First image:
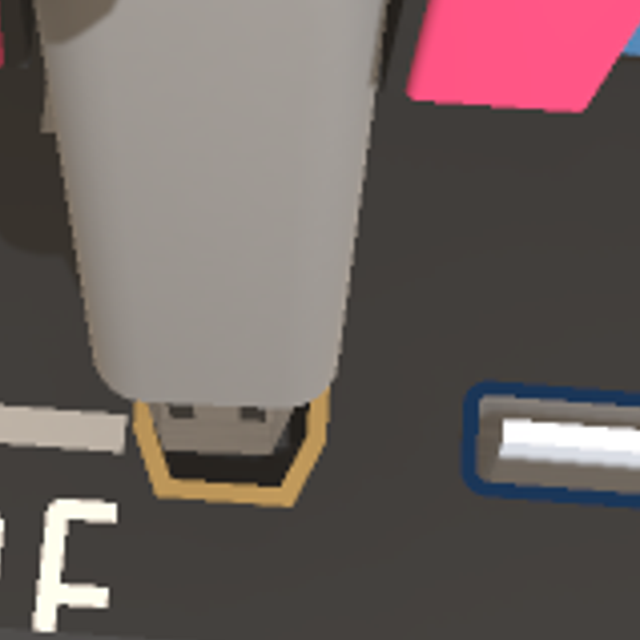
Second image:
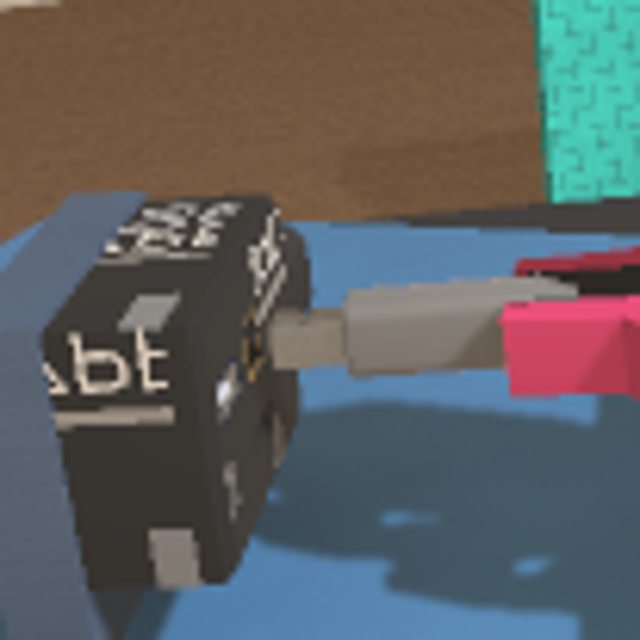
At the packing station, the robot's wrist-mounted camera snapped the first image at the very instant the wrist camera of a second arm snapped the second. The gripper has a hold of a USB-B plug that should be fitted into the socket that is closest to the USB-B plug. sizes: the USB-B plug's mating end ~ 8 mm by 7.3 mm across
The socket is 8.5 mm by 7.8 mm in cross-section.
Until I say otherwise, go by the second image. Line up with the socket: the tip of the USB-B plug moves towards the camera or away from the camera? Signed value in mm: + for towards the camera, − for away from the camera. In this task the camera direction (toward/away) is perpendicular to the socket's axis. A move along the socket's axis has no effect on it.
0.6
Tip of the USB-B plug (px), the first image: (220, 390)
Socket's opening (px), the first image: (231, 418)
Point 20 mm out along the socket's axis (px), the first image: (238, 237)
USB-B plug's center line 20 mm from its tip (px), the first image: (219, 203)
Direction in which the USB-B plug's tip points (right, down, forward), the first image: [-0.02, 0.32, 0.95]
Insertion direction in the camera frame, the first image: [-0.04, 0.34, 0.94]
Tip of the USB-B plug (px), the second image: (274, 339)
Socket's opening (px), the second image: (252, 342)
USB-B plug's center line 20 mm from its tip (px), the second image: (399, 330)
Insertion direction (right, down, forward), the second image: [-1.00, 0.04, 0.07]
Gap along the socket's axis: 3.5 mm
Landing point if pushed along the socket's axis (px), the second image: (253, 340)
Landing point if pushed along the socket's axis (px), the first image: (220, 417)

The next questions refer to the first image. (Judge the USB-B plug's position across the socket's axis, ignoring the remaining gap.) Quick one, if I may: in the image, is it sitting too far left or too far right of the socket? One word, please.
left

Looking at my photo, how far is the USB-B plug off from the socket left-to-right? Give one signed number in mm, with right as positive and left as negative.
-0.6 mm
